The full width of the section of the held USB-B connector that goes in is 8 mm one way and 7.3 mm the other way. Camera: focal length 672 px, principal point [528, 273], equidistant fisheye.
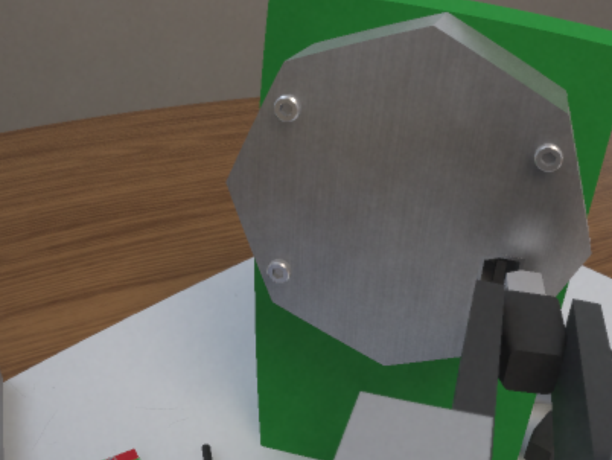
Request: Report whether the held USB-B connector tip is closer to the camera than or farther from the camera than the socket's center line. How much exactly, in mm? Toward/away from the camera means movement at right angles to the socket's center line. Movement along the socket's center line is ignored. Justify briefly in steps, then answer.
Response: Tip at [520, 286], socket at [499, 274]
Gap along the axis ≈ 4.9 mm
Pushed straight in, it lands at [521, 274]
Its miss has a component of 1.9 px closer to the camera
Scale that way ≈ 3.91 px/mm
Offset = 1.9 / 3.91 = 0.5 mm
Answer: 0.5 mm closer

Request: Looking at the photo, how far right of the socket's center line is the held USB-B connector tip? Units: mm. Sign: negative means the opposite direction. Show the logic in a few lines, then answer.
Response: Tip at [520, 286], socket at [499, 274]
Gap along the axis ≈ 4.9 mm
Pushed straight in, it lands at [521, 274]
Its miss has a component of 22.0 px right
Scale that way ≈ 4.52 px/mm
Offset = 22.0 / 4.52 = 4.9 mm
Answer: +4.9

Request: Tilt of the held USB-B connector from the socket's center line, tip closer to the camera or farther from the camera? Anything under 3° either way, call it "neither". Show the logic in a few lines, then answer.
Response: If it were straight, the held USB-B connector would be seen about 31° from end-on
It's seen about 30° from end-on
Its rear end leans 31 - 30 = 1° closer to the camera, so its tip points farther from the camera
Answer: neither
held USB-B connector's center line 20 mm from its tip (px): [527, 339]
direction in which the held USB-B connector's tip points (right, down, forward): [-0.08, -0.48, 0.87]
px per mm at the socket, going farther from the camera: 3.9
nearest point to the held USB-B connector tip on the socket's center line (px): [497, 286]
